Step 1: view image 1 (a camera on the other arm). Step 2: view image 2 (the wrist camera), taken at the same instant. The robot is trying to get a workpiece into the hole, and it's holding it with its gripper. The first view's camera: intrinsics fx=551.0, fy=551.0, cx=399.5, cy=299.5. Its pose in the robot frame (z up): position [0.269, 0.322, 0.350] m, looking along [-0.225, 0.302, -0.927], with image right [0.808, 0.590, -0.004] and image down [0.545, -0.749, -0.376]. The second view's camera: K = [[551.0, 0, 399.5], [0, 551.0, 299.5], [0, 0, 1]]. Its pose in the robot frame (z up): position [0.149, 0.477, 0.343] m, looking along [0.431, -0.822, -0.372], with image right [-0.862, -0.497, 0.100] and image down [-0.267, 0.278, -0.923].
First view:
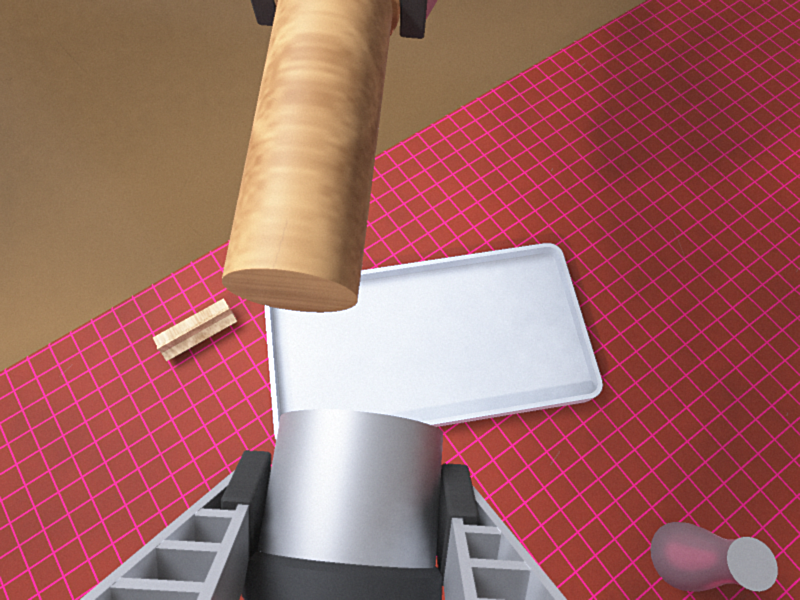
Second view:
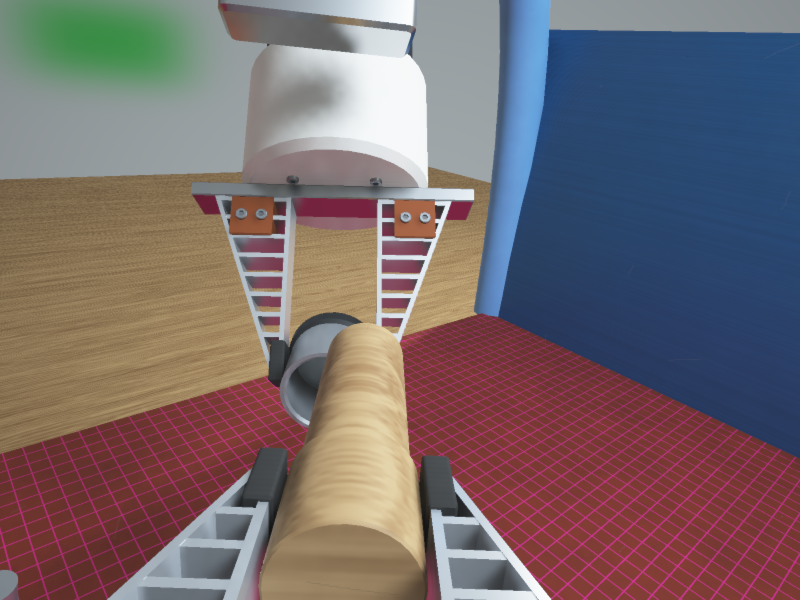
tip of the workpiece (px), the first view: (291,293)
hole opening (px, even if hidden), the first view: (362,427)
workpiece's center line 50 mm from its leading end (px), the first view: (327,65)
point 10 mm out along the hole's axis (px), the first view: (367,380)
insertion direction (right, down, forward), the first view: [-0.09, 0.92, -0.38]
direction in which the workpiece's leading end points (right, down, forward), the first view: [-0.09, 0.95, -0.30]
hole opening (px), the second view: (326,393)
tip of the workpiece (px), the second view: (365,358)
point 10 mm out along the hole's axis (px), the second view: (323,409)
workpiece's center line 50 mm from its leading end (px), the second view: (357,443)
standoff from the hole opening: 0.0183 m
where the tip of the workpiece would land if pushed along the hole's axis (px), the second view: (367,333)
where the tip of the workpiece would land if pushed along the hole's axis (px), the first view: (273,393)

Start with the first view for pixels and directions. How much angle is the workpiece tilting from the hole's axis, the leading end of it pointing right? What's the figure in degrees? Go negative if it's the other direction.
1

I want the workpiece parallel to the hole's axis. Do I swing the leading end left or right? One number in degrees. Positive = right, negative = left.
-1

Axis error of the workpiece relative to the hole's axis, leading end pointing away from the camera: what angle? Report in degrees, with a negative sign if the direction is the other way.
5

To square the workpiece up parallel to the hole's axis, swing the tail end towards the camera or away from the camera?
away

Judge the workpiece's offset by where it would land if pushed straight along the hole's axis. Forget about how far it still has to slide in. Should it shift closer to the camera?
No

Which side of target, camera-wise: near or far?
Near.

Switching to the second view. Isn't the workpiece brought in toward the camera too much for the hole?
Yes

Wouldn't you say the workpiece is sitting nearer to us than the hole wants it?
Yes
